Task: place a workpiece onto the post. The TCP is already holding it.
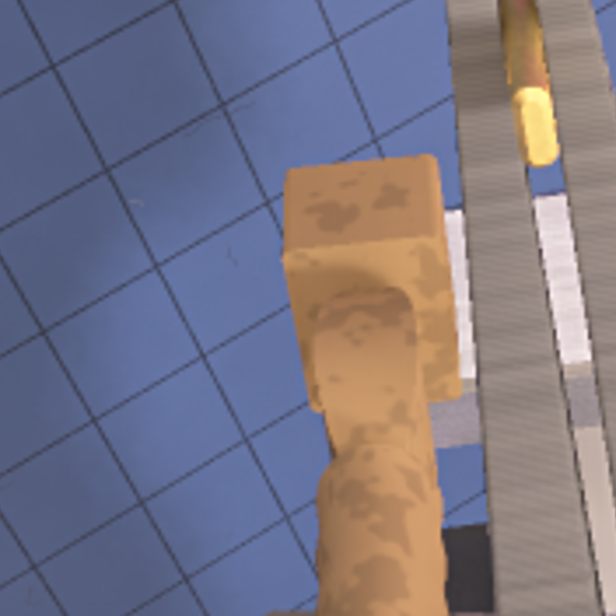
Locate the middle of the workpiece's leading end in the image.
(372,241)

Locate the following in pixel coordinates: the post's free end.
(535,133)

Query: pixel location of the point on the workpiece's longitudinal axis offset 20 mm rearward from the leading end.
(377,446)

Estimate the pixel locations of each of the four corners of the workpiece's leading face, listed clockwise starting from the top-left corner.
(282,166), (436,150), (456,312), (312,326)

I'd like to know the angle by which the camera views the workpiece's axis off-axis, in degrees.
40 degrees

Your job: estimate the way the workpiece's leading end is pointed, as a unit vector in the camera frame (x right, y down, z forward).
[-0.02, -0.61, 0.79]

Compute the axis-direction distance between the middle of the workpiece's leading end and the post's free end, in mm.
7.3 mm

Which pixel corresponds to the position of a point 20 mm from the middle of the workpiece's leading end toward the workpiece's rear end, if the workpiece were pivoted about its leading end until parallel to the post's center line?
(377,440)

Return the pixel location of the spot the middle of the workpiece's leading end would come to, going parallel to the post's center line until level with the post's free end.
(370,179)

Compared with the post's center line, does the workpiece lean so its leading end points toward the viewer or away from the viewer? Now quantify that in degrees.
Toward, 1 degree

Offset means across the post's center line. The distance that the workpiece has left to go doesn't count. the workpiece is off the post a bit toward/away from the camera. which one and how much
away, 3.0 mm

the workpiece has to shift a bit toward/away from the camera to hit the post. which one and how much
toward, 3.0 mm

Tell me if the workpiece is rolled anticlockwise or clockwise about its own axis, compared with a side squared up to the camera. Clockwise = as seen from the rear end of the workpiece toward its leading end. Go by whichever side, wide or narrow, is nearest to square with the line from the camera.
Anticlockwise

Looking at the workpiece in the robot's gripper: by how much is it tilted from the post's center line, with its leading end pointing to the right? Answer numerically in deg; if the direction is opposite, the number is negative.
0
